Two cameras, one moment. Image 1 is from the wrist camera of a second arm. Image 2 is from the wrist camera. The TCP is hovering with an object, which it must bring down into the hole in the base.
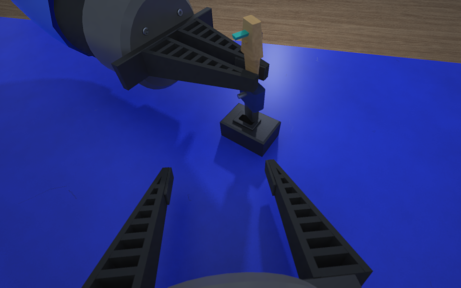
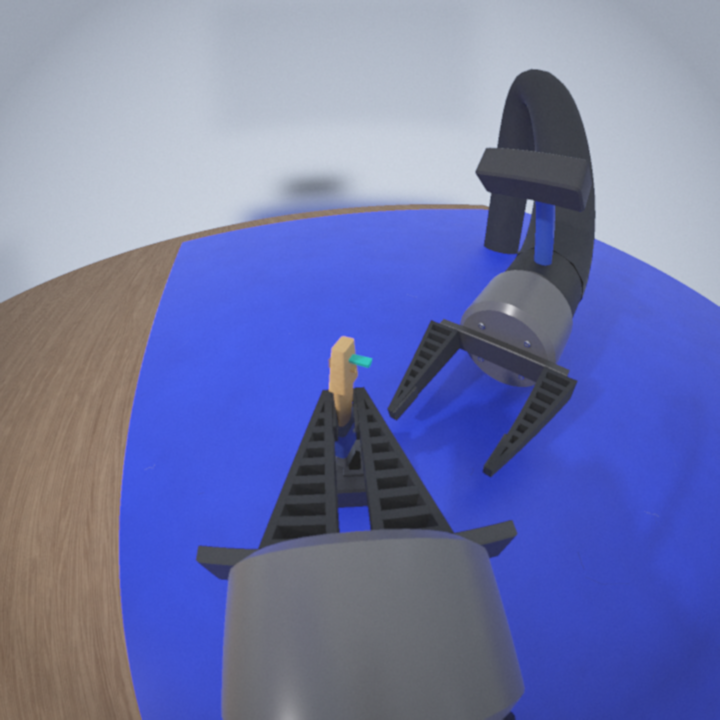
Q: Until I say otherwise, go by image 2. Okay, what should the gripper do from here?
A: Turn the object 26° anticlockwise, as seen from its top. Shift the object 4.5 mm to the right and 1.4 mm toward the viewer. Then push it straight in.

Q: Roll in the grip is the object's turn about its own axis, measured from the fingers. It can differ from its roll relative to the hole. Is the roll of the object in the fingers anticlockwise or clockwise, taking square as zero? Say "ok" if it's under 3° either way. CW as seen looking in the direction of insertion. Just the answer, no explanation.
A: Clockwise
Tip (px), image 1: [251, 116]
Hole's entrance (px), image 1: [246, 119]
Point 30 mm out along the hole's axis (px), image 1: [247, 89]
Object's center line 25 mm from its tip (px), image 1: [251, 92]
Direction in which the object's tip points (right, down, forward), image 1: [0.07, 0.59, 0.80]
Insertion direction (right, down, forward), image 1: [0.05, 0.60, 0.80]
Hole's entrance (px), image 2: [354, 460]
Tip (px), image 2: [346, 458]
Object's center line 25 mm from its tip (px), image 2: [345, 428]
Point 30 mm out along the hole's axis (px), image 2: [353, 422]
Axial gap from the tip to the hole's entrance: 0.2 mm
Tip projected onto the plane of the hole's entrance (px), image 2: [346, 458]
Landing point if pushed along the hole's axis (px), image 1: [251, 116]
